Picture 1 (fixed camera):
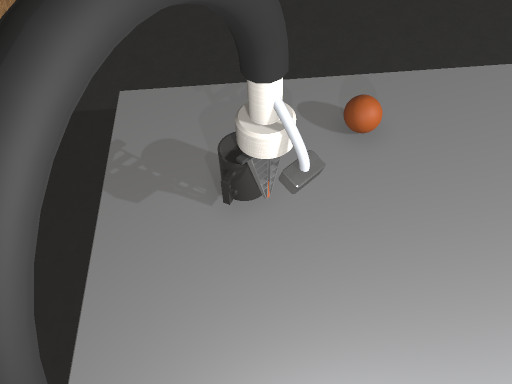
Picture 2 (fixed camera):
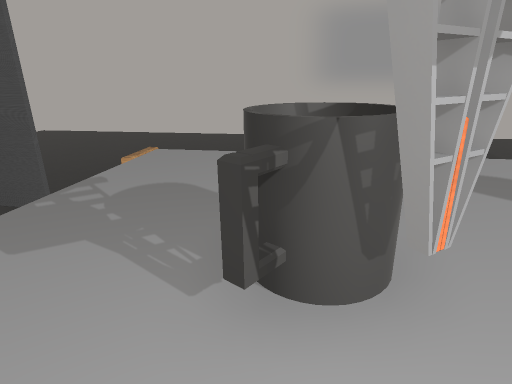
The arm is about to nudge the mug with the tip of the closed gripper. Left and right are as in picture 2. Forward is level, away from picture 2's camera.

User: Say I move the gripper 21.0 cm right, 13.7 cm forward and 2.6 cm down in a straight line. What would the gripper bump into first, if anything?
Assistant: The ball
